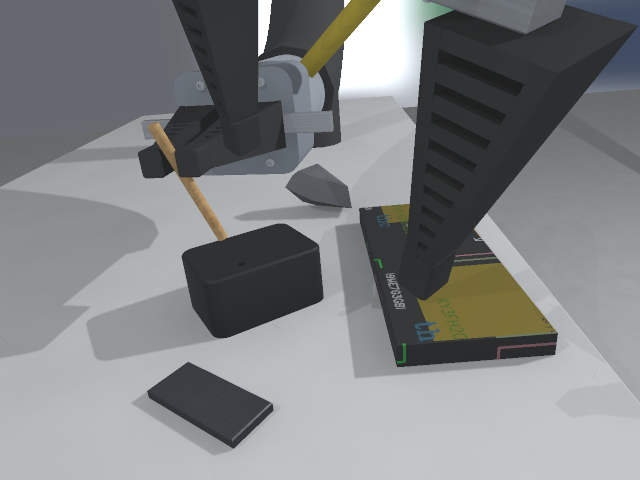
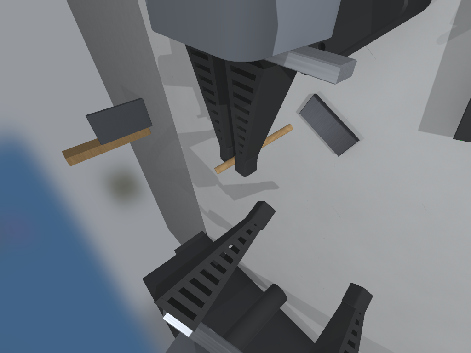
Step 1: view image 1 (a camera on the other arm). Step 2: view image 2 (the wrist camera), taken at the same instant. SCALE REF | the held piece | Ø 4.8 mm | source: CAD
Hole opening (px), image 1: [240, 264]
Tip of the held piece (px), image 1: [222, 237]
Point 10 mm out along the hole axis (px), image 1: [237, 248]
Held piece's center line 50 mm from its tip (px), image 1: [166, 147]
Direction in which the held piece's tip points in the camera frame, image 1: [0.35, 0.75, 0.57]
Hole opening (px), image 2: [321, 47]
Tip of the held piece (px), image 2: [290, 126]
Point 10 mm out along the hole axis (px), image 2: [312, 50]
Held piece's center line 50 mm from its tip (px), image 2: [229, 163]
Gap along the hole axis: 35.9 mm
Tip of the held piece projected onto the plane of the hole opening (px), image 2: [320, 110]
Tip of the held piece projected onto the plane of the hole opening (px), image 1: [234, 303]
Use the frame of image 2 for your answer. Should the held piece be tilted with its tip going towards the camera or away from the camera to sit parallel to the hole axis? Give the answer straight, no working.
Away
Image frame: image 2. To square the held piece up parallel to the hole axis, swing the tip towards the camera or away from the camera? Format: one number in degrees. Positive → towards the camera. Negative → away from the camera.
-20
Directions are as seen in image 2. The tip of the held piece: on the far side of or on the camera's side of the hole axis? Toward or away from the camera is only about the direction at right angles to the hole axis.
Far side
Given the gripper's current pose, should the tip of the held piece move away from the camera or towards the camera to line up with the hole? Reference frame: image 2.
Towards
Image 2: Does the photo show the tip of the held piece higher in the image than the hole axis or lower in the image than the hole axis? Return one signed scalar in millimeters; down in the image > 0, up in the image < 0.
40.0
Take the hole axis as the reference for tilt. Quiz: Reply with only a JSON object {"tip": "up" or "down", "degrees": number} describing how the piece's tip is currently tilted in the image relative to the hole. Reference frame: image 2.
{"tip": "up", "degrees": 5}
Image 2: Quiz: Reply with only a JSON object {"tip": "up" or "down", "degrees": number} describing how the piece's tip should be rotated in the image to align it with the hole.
{"tip": "down", "degrees": 5}
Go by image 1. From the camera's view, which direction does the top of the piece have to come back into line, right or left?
Right
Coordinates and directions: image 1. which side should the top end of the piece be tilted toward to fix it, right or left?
right
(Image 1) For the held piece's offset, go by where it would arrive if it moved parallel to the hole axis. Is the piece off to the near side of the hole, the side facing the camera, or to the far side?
near
